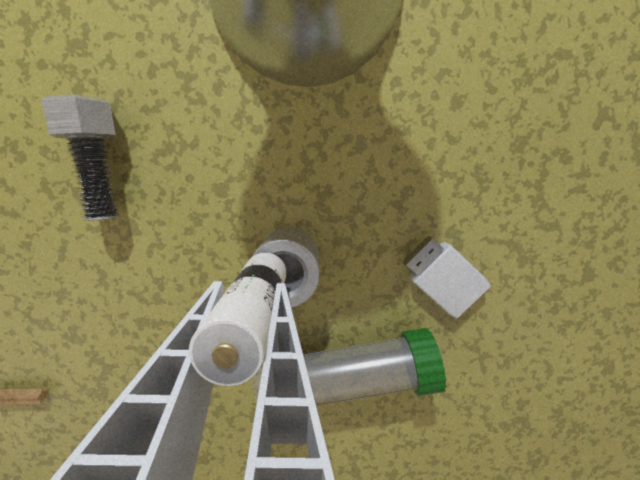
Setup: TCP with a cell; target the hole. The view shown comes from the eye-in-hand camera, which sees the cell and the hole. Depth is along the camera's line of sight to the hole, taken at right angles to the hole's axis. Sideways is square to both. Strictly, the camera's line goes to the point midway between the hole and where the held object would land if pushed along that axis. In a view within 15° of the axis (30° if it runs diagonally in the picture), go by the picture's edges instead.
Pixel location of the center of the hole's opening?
(283, 275)
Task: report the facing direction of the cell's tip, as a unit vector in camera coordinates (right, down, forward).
[-0.02, -0.21, 0.98]
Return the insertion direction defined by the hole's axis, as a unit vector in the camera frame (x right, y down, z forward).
[-0.02, -0.21, 0.98]
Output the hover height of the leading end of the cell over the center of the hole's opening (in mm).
1.9
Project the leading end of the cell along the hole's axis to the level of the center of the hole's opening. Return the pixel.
(266, 271)
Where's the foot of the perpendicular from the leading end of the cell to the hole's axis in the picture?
(282, 276)
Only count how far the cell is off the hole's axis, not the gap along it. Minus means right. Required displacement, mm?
-7.8 mm
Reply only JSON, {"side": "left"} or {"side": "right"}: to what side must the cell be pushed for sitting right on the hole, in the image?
{"side": "right"}
